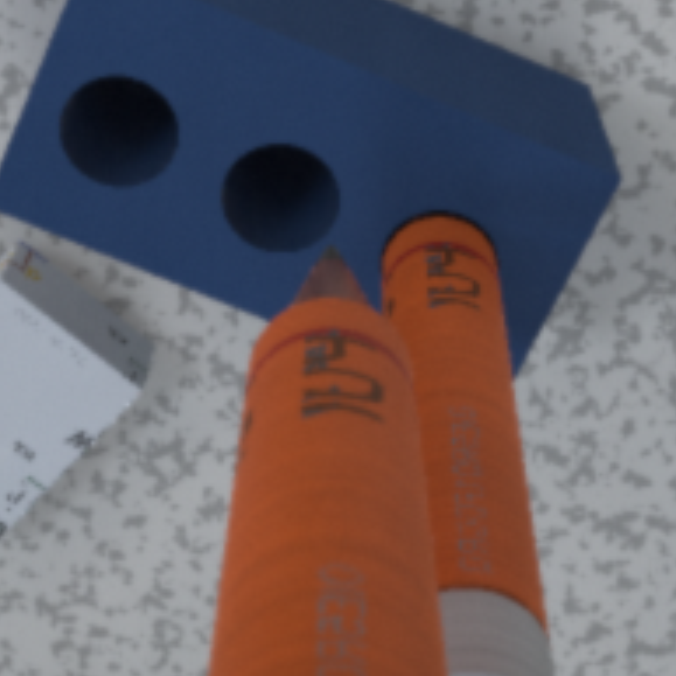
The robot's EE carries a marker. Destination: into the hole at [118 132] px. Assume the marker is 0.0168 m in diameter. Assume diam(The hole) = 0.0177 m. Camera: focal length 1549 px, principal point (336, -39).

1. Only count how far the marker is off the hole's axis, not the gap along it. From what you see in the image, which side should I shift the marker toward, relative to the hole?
The left
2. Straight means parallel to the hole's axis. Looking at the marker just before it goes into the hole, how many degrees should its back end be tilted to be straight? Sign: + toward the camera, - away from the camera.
-7°
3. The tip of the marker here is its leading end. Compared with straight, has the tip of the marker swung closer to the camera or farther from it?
farther
